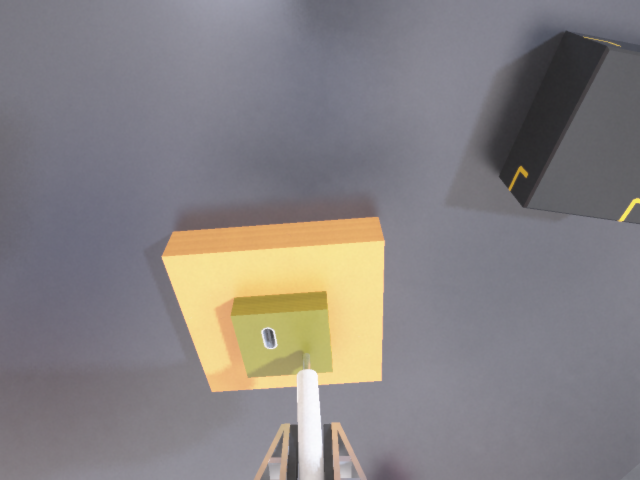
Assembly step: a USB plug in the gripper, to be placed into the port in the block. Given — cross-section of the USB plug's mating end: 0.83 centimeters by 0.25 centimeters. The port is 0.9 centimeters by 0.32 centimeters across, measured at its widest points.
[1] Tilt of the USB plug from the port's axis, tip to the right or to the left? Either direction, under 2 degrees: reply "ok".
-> Left
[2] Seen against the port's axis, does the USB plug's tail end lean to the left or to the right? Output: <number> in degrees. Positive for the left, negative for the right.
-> -2
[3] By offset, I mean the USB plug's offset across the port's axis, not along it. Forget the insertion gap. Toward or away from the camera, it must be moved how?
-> Toward the camera
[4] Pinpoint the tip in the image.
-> [306, 360]
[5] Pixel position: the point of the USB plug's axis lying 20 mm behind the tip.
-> [308, 417]
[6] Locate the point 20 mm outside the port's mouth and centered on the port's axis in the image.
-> [264, 393]
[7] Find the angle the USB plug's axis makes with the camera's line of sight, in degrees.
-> 52
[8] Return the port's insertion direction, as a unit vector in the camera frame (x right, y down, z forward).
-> [-0.03, -0.60, 0.80]
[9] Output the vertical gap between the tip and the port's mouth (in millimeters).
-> 2.3
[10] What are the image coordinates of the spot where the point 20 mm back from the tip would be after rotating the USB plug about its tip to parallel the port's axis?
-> [305, 416]
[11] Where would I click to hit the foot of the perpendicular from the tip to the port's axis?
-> [268, 343]
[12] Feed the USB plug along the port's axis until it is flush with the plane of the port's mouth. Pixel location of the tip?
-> [306, 355]
